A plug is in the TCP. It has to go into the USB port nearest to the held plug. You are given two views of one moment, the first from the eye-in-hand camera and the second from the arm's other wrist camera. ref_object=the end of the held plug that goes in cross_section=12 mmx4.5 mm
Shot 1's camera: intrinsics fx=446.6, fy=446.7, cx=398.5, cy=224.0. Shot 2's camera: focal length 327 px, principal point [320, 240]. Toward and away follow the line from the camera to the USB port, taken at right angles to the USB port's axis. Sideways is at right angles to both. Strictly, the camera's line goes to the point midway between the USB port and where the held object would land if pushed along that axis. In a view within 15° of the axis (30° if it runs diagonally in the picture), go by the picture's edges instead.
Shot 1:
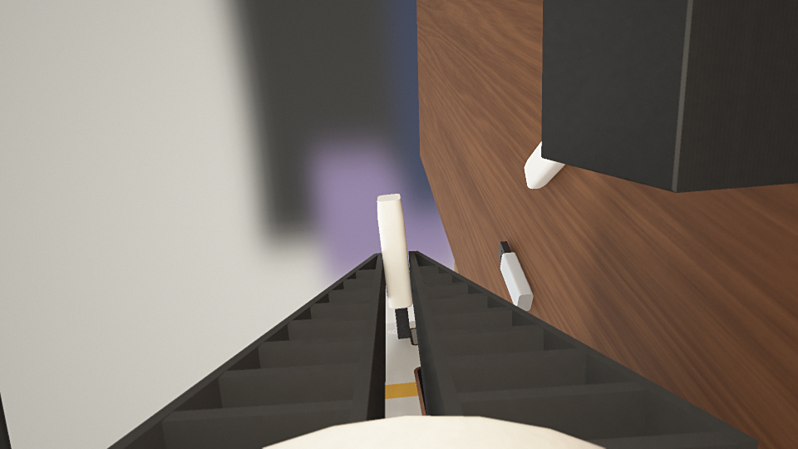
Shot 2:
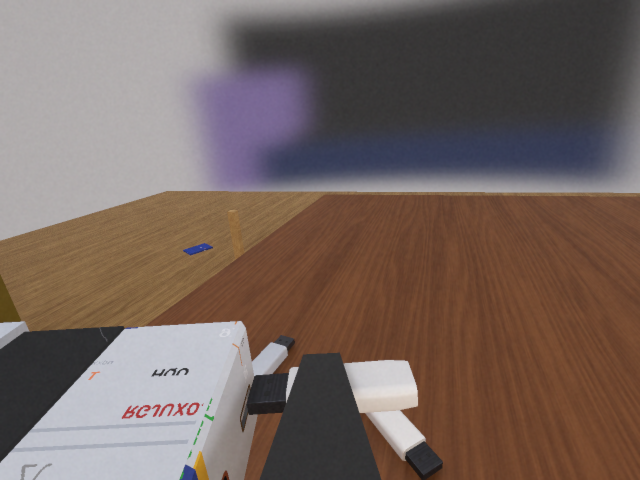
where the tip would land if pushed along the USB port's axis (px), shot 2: [243, 394]
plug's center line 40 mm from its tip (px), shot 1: [391, 225]
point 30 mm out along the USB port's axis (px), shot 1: [413, 257]
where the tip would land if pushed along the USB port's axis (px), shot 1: [404, 337]
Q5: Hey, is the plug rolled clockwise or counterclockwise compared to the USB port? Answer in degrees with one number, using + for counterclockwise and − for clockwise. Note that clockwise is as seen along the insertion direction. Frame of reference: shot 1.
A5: -2
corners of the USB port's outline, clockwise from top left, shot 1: [410, 329], [423, 328], [427, 343], [413, 344]
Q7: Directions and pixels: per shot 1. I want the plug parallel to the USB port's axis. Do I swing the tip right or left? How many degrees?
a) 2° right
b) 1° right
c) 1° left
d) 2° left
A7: d
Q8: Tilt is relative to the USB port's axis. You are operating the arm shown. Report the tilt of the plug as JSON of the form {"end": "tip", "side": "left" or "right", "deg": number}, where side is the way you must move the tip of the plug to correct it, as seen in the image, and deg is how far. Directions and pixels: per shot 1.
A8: {"end": "tip", "side": "left", "deg": 2}
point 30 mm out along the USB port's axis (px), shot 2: [340, 402]
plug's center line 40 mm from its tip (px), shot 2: [379, 384]
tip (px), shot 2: [251, 394]
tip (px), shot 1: [403, 331]
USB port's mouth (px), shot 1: [418, 335]
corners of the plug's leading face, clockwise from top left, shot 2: [254, 374], [256, 386], [248, 415], [245, 403]
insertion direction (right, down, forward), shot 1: [0.07, 0.98, 0.21]
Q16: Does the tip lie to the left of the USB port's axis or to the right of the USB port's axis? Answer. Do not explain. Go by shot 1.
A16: left
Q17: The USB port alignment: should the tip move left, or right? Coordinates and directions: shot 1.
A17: right
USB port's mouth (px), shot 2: [246, 407]
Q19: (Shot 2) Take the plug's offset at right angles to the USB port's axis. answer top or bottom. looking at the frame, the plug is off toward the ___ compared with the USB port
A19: top
